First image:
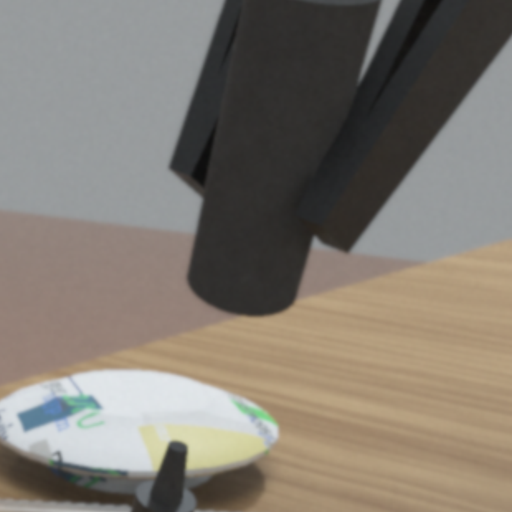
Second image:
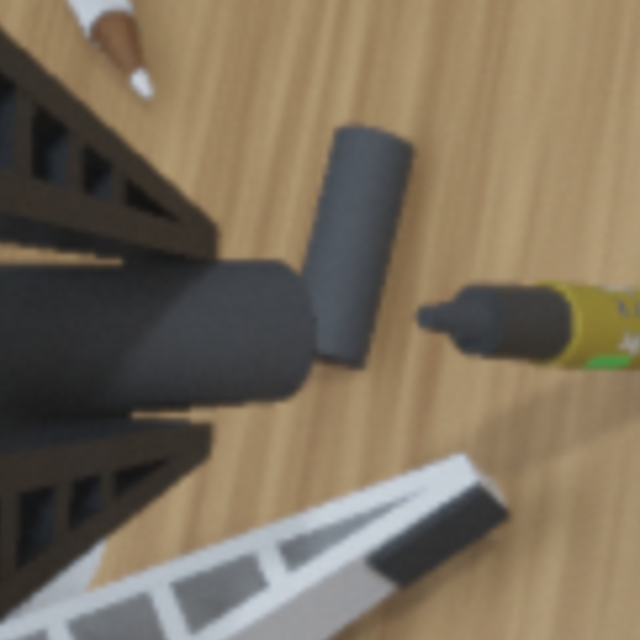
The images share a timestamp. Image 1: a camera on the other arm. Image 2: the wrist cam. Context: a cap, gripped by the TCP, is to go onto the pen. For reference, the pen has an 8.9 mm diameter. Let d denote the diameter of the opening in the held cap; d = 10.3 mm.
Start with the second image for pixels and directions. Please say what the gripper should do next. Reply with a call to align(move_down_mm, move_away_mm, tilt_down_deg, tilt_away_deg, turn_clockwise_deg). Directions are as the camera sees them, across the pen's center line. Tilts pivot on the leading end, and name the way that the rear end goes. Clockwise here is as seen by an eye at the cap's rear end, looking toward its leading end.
align(-2.0, 2.0, -5, -9, 0)
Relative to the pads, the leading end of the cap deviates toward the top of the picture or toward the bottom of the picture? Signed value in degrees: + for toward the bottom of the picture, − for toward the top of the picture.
-5
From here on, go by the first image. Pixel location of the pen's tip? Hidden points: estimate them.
(178, 445)
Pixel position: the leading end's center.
(241, 286)
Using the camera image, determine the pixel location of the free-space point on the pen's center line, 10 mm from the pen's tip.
(194, 378)
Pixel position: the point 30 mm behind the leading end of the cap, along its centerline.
(302, 37)
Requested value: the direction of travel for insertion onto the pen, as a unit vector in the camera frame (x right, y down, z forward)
[-0.12, 0.88, 0.46]
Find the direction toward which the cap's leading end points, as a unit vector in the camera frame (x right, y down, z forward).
[-0.07, 0.79, 0.61]
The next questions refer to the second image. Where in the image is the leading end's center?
(276, 330)
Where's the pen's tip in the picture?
(425, 317)
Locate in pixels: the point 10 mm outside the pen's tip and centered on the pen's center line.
(358, 313)
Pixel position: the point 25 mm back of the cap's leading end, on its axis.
(13, 345)
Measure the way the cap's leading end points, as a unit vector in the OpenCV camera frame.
[0.72, -0.05, 0.69]
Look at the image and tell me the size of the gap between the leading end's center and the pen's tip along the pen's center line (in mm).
23 mm
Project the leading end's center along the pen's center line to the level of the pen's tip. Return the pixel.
(439, 337)
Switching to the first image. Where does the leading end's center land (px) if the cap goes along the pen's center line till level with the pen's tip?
(200, 448)
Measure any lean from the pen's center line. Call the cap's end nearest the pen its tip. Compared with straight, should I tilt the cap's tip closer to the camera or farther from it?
Closer to the camera.
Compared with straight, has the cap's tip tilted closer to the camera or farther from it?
Farther from the camera.
